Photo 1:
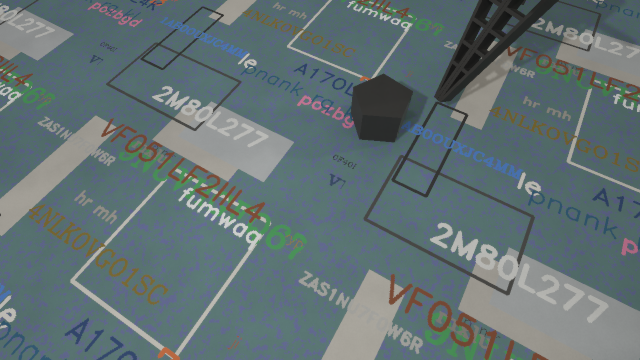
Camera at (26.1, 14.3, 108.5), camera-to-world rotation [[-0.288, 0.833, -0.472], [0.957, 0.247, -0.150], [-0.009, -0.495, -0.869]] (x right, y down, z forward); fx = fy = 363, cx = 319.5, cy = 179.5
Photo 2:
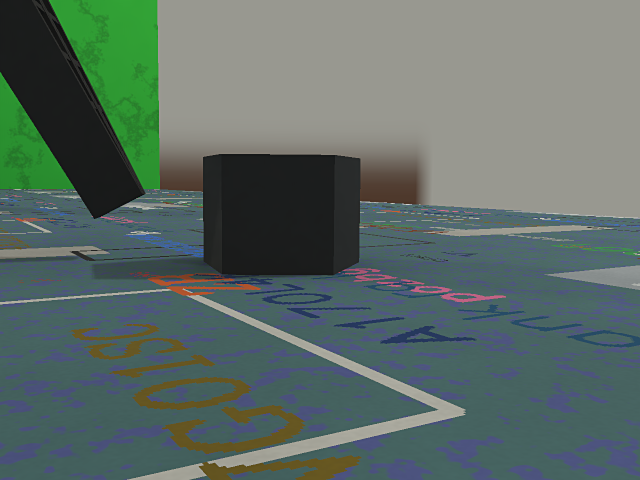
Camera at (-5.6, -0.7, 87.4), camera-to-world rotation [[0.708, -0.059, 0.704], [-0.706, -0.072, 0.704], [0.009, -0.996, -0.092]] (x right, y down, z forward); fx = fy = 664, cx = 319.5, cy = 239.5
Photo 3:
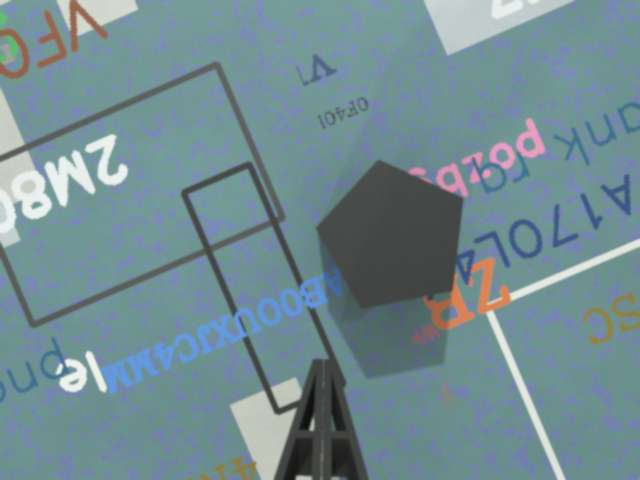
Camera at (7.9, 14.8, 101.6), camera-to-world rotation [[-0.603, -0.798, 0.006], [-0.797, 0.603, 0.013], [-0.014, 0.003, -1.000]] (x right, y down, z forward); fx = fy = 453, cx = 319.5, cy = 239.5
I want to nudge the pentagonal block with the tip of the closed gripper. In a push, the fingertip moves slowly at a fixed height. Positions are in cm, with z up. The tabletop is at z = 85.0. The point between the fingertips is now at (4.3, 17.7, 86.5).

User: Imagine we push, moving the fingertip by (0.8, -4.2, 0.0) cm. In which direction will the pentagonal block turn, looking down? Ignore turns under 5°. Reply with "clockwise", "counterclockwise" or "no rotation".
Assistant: counterclockwise

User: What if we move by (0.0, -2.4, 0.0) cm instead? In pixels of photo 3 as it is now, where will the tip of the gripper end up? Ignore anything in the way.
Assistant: (381, 333)

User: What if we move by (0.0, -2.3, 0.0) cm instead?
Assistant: (380, 335)

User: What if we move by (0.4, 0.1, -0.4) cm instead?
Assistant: (313, 366)

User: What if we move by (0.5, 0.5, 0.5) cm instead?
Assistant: (301, 379)

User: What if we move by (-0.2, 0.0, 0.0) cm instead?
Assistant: (327, 381)
